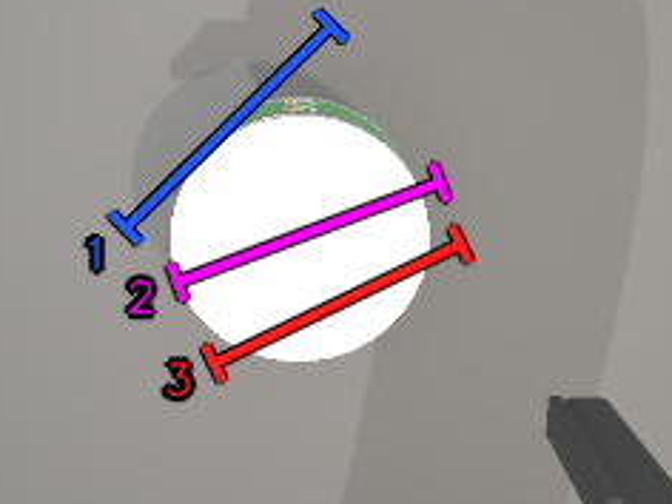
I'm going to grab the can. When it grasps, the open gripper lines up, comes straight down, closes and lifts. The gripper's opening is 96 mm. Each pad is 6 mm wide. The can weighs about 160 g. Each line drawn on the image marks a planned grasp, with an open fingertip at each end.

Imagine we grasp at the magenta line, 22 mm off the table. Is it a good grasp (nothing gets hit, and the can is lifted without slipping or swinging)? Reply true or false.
true
